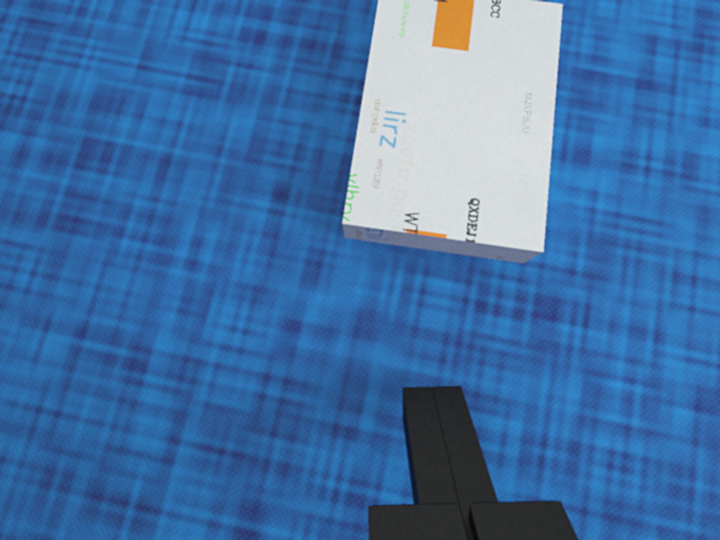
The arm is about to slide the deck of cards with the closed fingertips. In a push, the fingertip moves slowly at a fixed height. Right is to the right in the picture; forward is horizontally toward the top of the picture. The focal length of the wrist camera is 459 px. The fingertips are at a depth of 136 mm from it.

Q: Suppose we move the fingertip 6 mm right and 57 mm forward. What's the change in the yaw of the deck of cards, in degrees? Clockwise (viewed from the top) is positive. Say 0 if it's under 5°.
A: 0

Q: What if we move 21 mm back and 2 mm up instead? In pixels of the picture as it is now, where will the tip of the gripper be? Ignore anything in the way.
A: (433, 473)
